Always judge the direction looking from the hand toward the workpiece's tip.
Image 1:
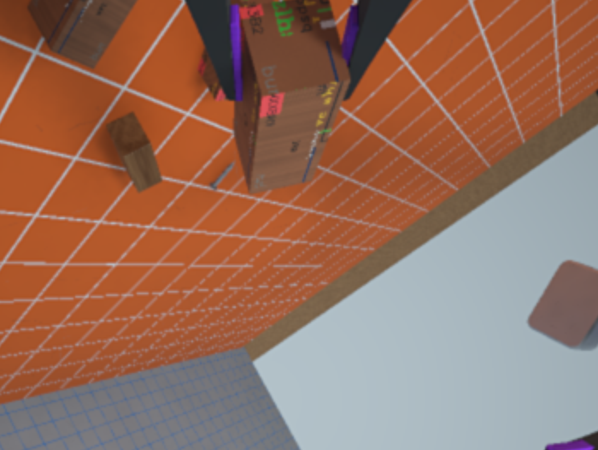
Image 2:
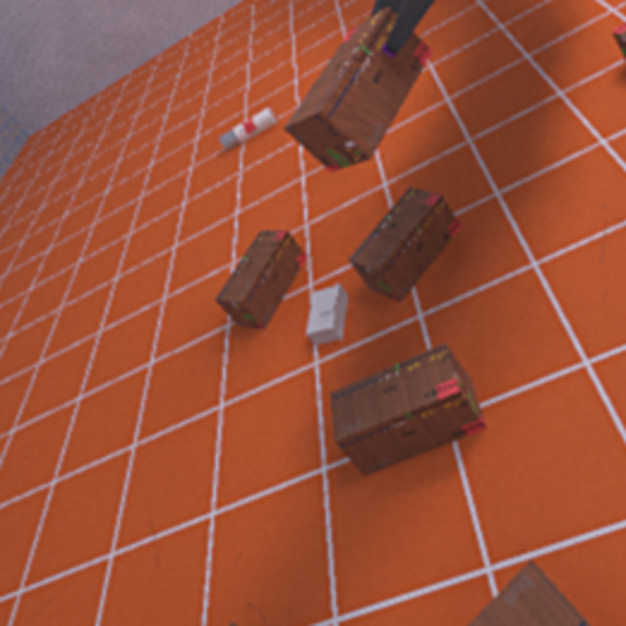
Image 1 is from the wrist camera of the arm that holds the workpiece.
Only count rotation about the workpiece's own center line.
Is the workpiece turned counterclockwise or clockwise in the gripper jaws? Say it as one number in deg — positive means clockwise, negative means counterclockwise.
-14.6
